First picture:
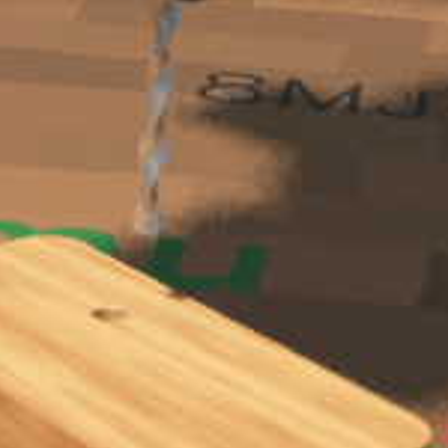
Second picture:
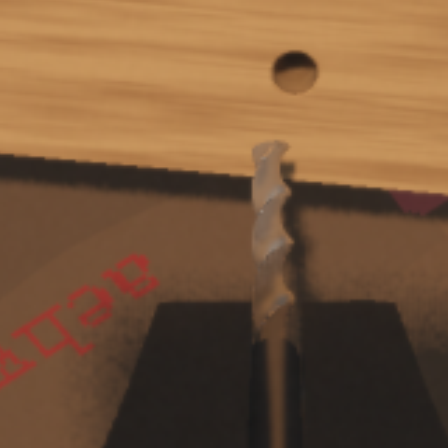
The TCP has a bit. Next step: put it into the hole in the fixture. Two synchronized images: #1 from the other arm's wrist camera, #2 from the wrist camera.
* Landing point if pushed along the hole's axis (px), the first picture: (142, 311)
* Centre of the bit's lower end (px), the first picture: (145, 232)
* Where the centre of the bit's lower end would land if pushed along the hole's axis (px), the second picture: (270, 106)
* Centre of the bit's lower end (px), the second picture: (270, 148)
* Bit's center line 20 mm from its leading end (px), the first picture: (161, 56)
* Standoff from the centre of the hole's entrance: 9.5 mm
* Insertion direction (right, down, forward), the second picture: [0.01, -0.38, 0.92]
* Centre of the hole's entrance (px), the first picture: (110, 313)
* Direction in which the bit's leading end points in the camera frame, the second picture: [-0.01, -0.45, 0.89]
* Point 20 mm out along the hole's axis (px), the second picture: (298, 166)
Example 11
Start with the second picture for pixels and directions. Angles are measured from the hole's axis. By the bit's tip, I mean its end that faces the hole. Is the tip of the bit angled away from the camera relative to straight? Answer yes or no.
no
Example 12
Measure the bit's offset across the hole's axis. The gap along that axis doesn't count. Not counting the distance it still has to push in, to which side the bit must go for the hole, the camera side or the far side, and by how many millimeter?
To the camera side, 2.9 mm.
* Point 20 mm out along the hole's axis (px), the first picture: (116, 143)
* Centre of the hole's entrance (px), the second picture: (295, 74)
